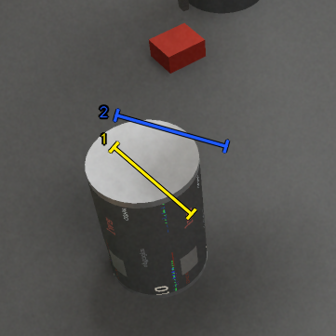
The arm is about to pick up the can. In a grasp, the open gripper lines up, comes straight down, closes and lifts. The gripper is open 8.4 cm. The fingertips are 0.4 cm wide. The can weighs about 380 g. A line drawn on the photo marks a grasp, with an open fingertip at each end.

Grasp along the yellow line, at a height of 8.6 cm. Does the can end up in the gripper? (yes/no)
yes
